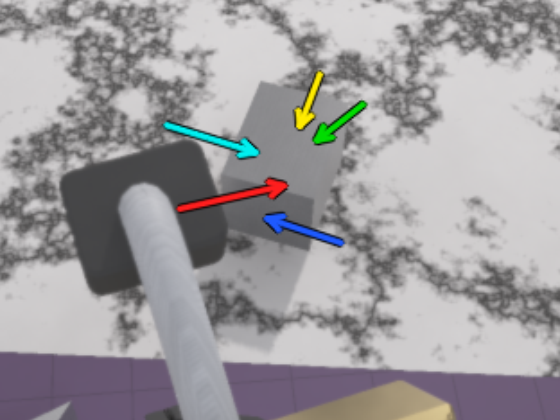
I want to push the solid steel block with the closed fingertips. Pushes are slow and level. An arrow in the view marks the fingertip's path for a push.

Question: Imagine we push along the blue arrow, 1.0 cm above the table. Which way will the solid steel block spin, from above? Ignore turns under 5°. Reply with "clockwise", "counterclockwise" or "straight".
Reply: clockwise
